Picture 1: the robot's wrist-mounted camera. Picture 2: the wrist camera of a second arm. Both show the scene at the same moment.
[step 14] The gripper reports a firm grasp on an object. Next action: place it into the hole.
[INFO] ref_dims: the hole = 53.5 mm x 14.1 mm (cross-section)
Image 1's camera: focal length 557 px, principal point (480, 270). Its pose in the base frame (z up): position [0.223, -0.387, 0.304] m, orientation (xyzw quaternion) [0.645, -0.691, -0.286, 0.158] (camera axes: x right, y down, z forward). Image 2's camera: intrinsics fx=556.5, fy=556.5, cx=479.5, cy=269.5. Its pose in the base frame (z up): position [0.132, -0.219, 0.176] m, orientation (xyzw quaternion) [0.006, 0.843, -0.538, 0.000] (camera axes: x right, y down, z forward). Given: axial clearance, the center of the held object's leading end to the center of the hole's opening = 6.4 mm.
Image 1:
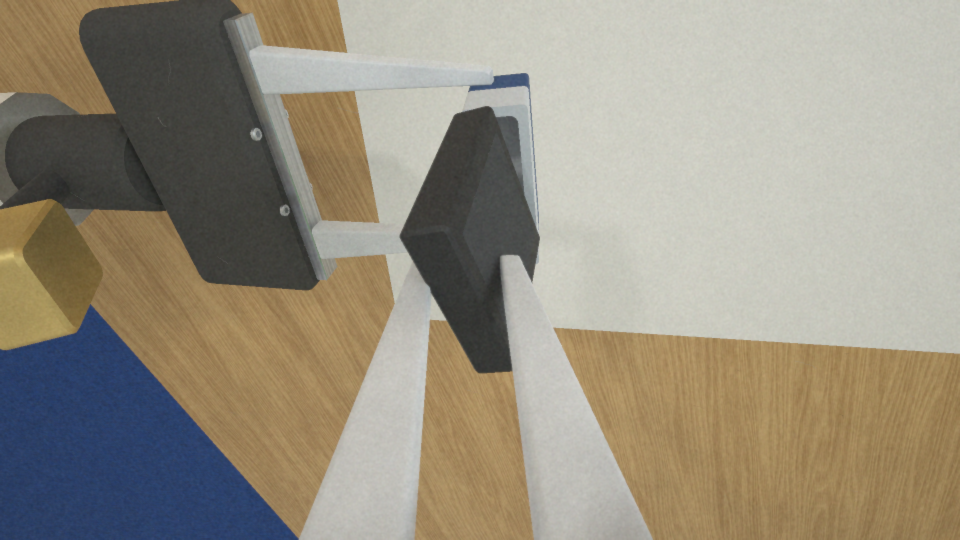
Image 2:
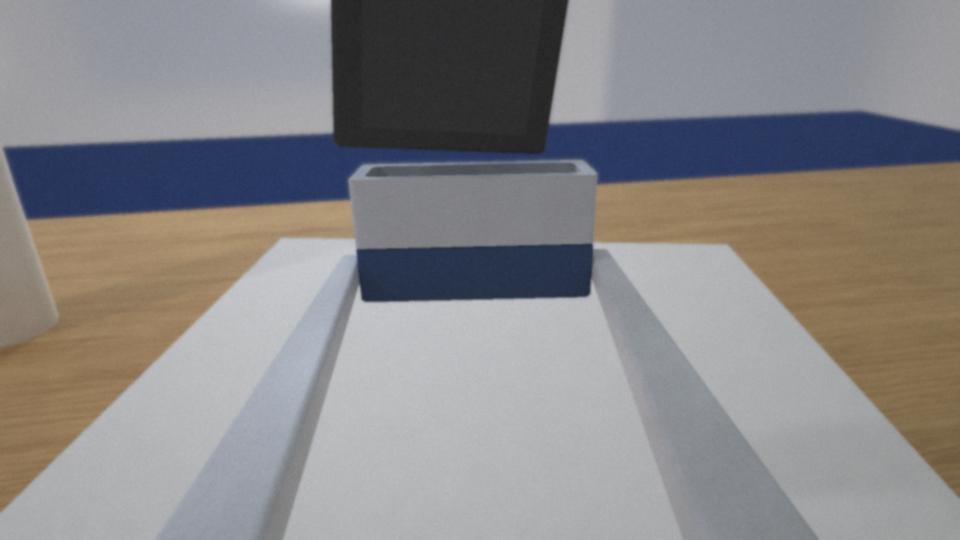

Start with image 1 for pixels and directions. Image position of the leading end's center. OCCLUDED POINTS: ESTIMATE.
(500, 181)

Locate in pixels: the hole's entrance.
(503, 193)

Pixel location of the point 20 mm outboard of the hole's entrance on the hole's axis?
(500, 224)

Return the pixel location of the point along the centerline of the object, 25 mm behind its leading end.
(486, 230)

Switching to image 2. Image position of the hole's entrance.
(473, 169)

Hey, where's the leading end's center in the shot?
(440, 144)

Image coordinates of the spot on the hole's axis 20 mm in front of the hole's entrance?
(471, 87)

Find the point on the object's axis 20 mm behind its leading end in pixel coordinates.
(446, 60)

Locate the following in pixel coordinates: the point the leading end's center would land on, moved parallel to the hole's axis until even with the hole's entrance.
(441, 169)

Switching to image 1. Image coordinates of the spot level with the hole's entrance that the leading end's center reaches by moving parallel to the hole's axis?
(501, 172)

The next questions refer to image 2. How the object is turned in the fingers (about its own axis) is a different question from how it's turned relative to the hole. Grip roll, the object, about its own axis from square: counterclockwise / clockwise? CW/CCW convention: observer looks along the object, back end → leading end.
counterclockwise

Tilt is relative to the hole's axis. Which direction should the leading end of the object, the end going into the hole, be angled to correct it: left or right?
right

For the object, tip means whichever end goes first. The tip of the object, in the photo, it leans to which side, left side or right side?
left

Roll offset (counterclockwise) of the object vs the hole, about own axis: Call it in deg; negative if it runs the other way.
12.2

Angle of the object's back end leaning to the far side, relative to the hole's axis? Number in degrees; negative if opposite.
-7.1

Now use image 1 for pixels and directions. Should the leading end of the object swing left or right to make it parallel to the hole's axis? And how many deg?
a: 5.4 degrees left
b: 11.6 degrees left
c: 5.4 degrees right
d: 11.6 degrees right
a
